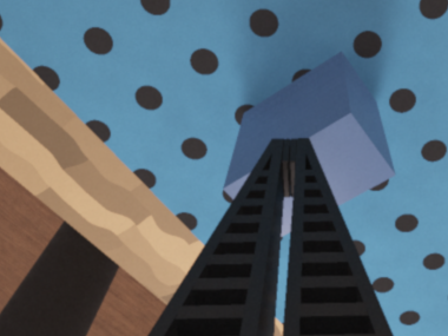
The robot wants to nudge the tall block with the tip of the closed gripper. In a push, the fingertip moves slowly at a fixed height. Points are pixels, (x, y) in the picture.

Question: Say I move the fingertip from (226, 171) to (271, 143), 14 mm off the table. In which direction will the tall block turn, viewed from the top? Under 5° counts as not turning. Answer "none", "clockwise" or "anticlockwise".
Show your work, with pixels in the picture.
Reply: In the picture, it goes mostly right.
The center of mass is at (309, 139). Projected to the push's height, it's at (309, 119).
The push's line passes through the center of mass.
Pushing right, through the center of mass, slides it with almost no turn.
Answer: none
